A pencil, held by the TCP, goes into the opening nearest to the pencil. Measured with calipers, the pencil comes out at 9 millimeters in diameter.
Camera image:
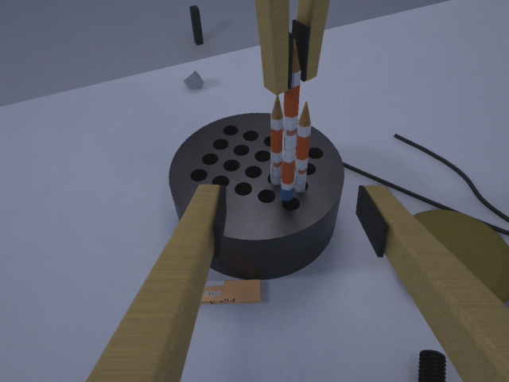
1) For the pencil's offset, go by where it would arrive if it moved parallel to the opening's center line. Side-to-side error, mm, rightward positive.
-3.2 mm
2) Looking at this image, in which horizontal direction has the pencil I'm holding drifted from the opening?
To the left.
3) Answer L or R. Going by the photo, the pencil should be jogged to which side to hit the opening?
R
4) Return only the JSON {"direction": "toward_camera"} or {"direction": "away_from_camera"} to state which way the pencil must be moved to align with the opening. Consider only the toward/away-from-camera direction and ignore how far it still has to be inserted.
{"direction": "toward_camera"}
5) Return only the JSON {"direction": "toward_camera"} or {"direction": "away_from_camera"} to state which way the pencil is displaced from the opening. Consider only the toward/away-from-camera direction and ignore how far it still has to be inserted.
{"direction": "away_from_camera"}
